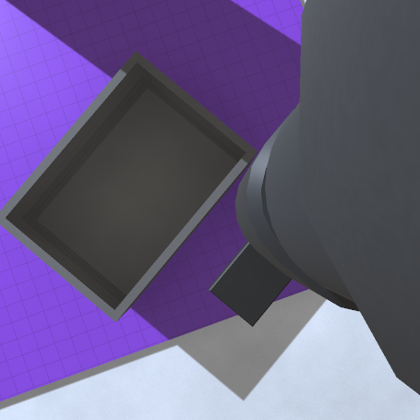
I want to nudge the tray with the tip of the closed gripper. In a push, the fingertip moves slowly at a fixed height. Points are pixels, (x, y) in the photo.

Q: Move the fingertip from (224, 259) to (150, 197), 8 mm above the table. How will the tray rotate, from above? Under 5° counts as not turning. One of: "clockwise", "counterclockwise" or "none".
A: none
